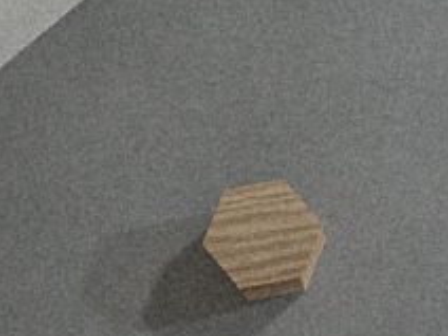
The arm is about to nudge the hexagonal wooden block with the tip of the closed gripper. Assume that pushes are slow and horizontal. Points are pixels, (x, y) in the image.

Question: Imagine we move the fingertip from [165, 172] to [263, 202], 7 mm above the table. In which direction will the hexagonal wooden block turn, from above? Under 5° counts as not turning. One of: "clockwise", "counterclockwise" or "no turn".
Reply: clockwise
